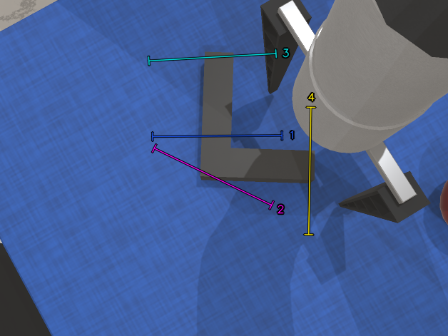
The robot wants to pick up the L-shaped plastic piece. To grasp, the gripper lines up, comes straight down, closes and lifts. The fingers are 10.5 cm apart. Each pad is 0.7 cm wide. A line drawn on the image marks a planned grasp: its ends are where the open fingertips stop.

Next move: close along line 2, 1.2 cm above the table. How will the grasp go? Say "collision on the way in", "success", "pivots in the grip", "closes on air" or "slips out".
slips out
